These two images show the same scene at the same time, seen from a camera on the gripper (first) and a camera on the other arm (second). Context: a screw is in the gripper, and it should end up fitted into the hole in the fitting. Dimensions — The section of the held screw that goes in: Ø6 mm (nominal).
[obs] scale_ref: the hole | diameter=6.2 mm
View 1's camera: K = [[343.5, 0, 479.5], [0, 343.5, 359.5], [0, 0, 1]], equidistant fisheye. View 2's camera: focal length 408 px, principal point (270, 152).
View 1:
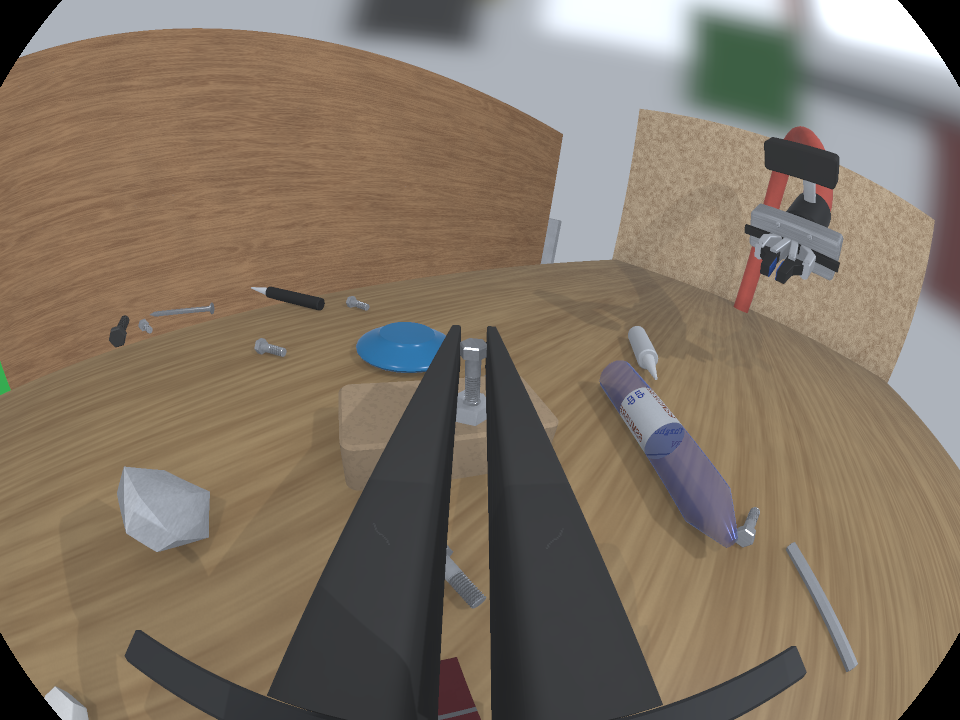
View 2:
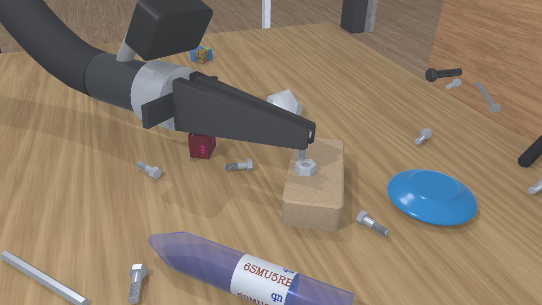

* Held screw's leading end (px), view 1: (472, 400)
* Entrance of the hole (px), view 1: (471, 400)
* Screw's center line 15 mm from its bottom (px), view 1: (473, 365)
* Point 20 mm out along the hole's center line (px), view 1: (477, 356)
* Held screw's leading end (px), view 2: (301, 158)
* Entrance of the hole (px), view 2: (305, 163)
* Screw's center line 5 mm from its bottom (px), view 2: (301, 153)
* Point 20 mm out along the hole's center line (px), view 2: (307, 141)
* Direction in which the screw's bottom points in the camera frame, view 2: [-0.07, 0.88, 0.48]
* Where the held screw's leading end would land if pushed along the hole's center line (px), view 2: (300, 162)
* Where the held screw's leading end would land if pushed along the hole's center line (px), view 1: (471, 406)
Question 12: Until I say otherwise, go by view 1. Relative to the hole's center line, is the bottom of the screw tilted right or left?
Right
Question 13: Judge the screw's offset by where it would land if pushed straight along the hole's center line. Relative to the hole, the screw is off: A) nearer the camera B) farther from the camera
A
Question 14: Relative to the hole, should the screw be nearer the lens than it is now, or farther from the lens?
Farther
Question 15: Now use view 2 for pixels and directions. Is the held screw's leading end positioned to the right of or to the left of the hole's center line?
Left
